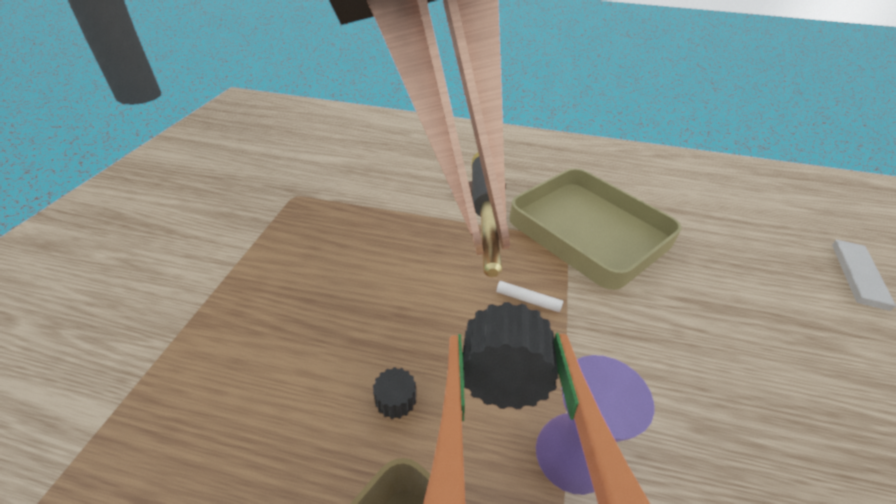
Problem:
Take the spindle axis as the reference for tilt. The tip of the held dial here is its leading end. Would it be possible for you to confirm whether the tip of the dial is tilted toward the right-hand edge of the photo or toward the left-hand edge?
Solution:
It is tilted toward the right-hand edge.
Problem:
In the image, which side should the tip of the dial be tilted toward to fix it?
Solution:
Left
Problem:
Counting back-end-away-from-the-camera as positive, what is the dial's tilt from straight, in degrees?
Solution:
-3.1 degrees
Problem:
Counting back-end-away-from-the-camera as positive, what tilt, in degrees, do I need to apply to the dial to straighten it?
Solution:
3.1 degrees
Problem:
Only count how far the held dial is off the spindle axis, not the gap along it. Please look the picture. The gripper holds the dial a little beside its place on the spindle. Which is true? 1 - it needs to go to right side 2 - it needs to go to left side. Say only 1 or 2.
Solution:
2
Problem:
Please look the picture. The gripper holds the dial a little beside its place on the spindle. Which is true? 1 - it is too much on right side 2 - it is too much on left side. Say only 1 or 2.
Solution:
1
